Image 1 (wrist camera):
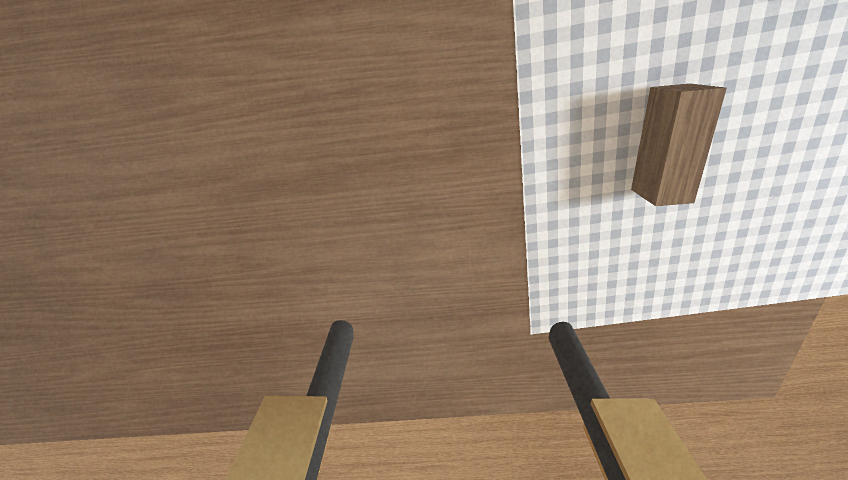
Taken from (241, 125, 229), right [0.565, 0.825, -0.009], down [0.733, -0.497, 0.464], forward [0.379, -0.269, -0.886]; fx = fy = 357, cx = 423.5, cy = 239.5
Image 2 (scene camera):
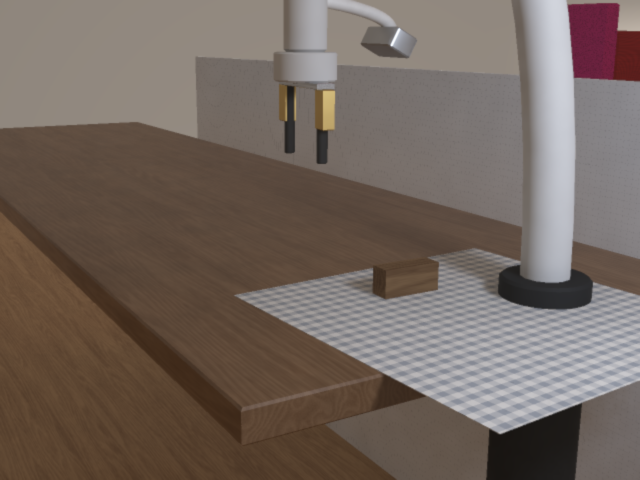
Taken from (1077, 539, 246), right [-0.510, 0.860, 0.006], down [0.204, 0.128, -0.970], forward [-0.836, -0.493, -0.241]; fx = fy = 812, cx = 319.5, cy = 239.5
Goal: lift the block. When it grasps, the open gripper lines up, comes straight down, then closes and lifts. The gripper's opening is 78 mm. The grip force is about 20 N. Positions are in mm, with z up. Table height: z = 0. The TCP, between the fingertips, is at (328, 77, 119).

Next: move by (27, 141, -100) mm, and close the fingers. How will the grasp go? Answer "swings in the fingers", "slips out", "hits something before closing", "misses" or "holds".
holds
